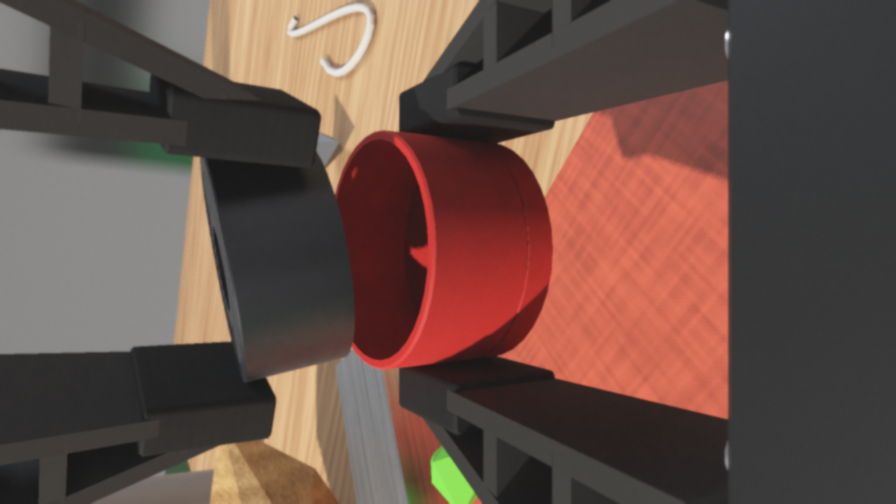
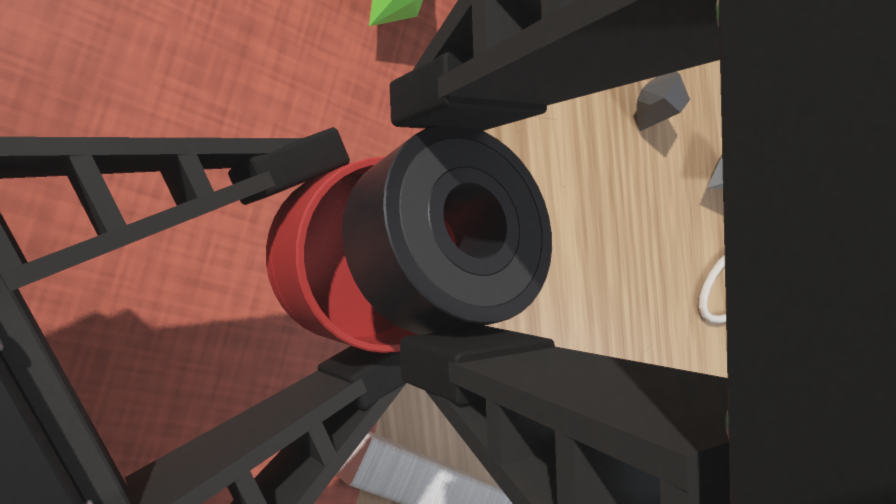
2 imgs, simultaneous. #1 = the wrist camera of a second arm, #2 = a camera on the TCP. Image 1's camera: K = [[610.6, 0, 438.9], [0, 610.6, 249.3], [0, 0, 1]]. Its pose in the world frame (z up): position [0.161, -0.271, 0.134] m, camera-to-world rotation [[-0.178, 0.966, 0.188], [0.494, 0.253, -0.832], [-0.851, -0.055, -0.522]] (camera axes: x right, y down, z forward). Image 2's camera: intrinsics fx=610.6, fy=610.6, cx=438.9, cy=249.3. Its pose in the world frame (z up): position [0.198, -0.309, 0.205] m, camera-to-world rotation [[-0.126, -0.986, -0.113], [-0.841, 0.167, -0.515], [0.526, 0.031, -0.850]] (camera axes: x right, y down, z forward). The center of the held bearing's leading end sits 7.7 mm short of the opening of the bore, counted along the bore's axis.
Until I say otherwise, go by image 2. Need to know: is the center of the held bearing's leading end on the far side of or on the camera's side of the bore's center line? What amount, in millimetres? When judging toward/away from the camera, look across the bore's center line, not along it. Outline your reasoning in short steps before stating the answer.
Image 2: leading end at (427, 242), bore at (392, 254)
Image 1: leading end at (321, 251), bore at (372, 249)
Let g be the gap along the axis, d the offset away from image 2's camera, and s the offset downward in image 2
s ≈ -2.1 mm
In image 2 it looks 7.4 mm out along the axis: 0.43 g + 0.9 d + 0.02 s = 7.4
In image 1 it looks 9.1 mm out along the axis: 0.9 g + 0.4 d - 0.16 s = 9.1
Solving: g = 7.7 mm, d = 4.6 mm
Answer: 4.6 mm to the far side
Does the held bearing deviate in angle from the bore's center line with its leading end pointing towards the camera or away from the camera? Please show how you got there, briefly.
Leading end at (427, 242)
10 mm back along its center line: (454, 230)
If it were straight, that would be at (452, 241)
The difference has a component of 3.4 px away from the camera
At about 4.39 px/mm, that's 3.4 / 4.39 = 0.8 mm
Its tail end leans asin(0.8 / 10) = 5° that way, so its leading end points towards the camera
Answer: towards
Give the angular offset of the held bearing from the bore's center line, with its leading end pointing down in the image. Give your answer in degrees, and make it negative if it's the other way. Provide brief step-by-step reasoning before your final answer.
Leading end at (427, 242)
10 mm back along its center line: (454, 230)
If it were straight, that would be at (452, 241)
The difference has a component of 11.2 px up in the image
At about 5.15 px/mm, that's 11.2 / 5.15 = 2.2 mm
Its tail end leans asin(2.2 / 10) = 13° that way, so its leading end points down in the image
Answer: 13
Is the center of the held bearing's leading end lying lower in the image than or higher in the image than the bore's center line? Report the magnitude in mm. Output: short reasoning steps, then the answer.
Leading end at (427, 242), bore at (392, 254)
Gap along the axis ≈ 7.7 mm
Pushed straight in, it lands at (410, 243)
Its miss has a component of 9.8 px up in the image
Scale that way ≈ 4.61 px/mm
Offset = 9.8 / 4.61 = 2.1 mm
Answer: 2.1 mm higher
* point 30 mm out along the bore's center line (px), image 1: (193, 249)
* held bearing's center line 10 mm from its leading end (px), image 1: (263, 261)
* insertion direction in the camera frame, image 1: [0.85, 0.00, 0.53]
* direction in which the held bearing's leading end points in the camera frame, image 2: [-0.55, 0.24, 0.80]
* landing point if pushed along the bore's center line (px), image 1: (360, 251)
